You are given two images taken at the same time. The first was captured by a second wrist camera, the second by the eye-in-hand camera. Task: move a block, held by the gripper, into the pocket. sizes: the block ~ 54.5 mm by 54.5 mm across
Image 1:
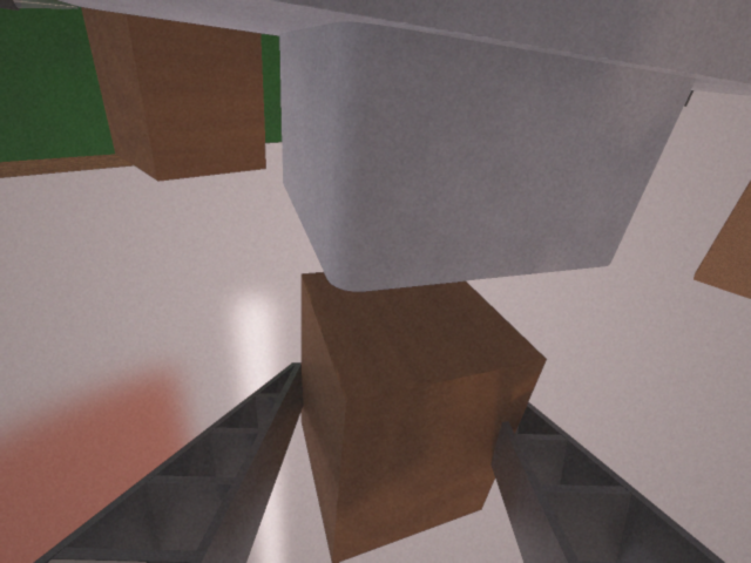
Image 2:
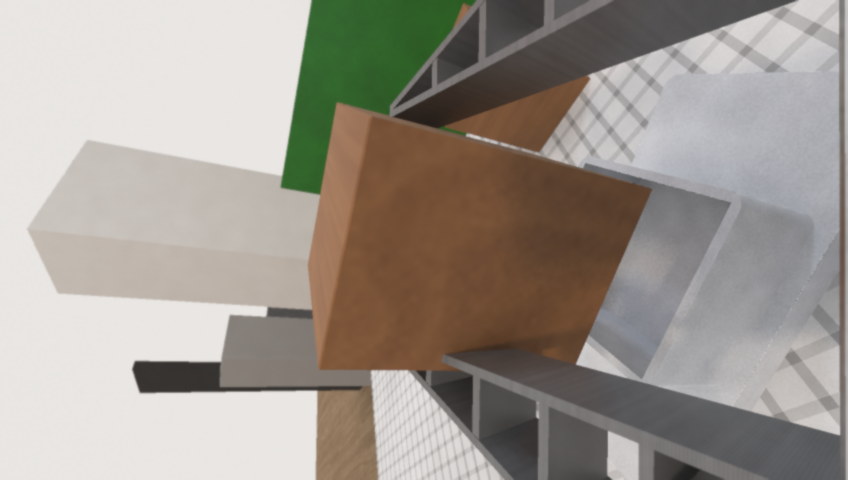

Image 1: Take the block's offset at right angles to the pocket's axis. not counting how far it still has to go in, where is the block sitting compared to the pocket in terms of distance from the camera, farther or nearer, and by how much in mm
nearer, 1.9 mm
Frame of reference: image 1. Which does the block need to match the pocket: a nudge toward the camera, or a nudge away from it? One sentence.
It needs a nudge away from the camera.
